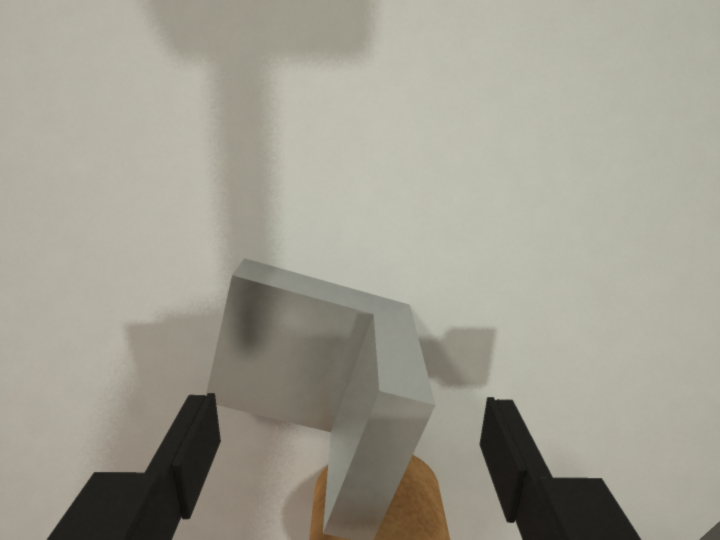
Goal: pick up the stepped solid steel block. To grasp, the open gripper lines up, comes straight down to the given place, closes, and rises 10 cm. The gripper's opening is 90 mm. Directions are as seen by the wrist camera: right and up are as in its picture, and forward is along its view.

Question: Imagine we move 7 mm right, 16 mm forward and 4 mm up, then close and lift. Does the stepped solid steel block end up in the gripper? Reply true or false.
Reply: true

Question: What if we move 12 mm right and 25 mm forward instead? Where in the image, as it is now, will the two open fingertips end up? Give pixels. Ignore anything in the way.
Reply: (269, 395) and (494, 399)

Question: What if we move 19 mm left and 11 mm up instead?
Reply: (161, 384) and (425, 388)

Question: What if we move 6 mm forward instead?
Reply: (224, 410) and (477, 414)

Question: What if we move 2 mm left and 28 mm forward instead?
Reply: (235, 393) and (457, 396)

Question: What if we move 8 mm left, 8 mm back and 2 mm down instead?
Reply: (185, 432) and (464, 435)

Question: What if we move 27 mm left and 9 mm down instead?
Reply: (138, 442) and (403, 446)
